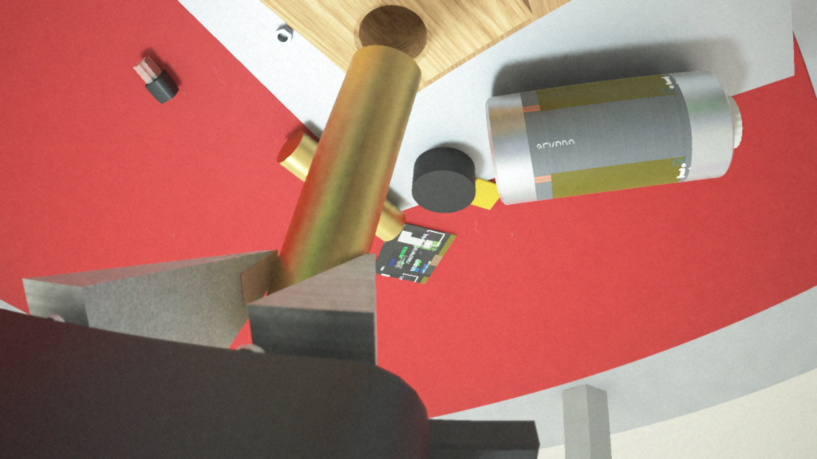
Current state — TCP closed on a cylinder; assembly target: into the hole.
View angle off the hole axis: 29.9°
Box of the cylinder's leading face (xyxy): [351, 45, 421, 91]
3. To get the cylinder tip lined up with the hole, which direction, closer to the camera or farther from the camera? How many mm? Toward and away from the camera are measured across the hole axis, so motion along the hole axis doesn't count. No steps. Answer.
Closer, 1 mm
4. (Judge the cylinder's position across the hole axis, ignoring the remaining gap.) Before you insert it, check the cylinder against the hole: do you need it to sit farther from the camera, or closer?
Closer
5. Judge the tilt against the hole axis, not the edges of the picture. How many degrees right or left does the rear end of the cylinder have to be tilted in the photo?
6.3° right.
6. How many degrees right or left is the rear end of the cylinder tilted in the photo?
6.3° left.
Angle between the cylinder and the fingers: 58.5°
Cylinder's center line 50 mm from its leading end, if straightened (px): [367, 164]
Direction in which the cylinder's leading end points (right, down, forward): [0.24, -0.92, 0.31]
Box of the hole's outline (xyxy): [358, 6, 427, 65]
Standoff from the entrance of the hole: 22 mm
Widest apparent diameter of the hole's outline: 69 px
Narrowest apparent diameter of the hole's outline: 58 px
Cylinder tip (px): [386, 69]
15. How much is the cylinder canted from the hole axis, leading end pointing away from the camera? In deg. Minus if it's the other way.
-19.6
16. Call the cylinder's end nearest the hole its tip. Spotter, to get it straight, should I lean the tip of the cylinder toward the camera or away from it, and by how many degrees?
Away from the camera, 19.6°
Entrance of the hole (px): [392, 37]
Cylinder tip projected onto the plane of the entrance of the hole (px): [392, 40]
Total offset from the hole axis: 1 mm
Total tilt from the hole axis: 20.6°
